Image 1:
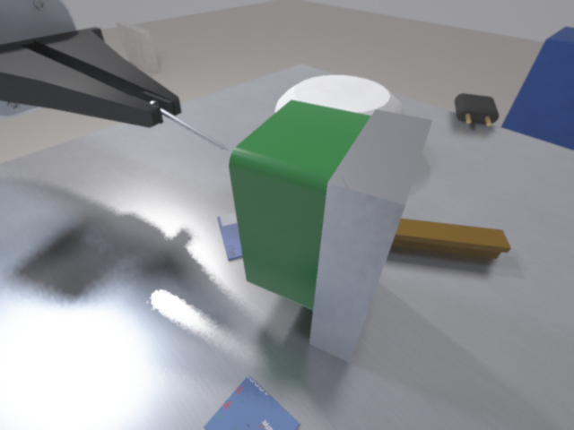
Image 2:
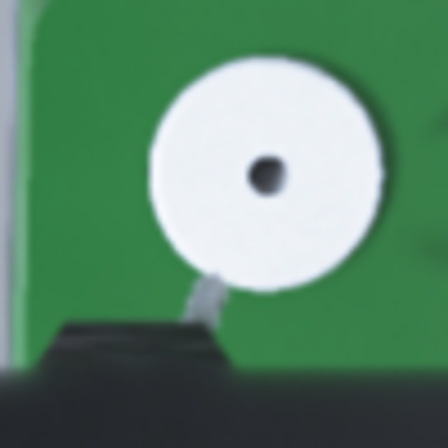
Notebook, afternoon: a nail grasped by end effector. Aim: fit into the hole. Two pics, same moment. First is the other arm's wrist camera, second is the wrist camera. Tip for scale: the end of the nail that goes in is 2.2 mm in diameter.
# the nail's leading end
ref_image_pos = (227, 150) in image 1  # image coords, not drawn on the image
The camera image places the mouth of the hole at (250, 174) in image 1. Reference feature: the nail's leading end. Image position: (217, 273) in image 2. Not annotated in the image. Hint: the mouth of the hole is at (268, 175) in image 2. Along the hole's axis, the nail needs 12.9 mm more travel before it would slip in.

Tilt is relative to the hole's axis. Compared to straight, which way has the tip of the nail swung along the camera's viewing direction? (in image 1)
Away from the camera
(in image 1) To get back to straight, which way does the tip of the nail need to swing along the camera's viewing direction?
Toward the camera
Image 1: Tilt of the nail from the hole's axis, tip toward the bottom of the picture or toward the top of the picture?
Down
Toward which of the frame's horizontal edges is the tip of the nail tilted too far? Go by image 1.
Toward the bottom edge
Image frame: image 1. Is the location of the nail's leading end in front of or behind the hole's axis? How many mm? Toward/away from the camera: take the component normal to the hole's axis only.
0 mm
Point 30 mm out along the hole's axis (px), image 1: (189, 155)
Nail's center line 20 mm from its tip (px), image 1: (190, 128)
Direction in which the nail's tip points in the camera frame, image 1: [0.83, 0.51, -0.23]
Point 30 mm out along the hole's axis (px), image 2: (327, 271)
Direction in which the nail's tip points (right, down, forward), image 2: [0.15, -0.16, 0.98]
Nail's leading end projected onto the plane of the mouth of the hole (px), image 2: (199, 232)
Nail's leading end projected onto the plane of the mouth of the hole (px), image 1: (255, 157)
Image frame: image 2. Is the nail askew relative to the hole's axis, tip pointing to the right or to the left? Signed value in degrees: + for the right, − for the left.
12.6
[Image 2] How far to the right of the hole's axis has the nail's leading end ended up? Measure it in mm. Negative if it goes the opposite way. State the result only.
-5
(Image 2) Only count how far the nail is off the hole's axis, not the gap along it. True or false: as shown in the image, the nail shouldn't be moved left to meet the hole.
True
